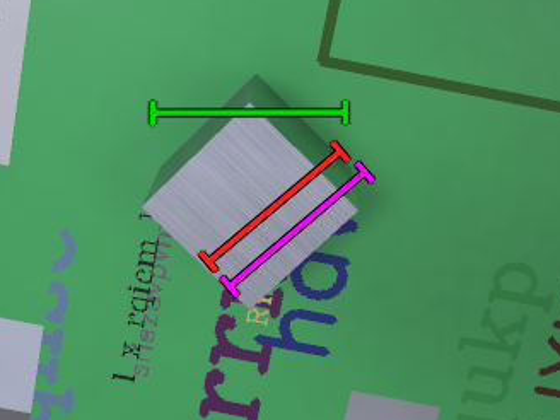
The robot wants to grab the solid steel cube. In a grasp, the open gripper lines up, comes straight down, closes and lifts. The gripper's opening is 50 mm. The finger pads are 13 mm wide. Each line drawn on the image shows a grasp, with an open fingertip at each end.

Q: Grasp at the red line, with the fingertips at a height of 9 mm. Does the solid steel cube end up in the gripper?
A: Yes
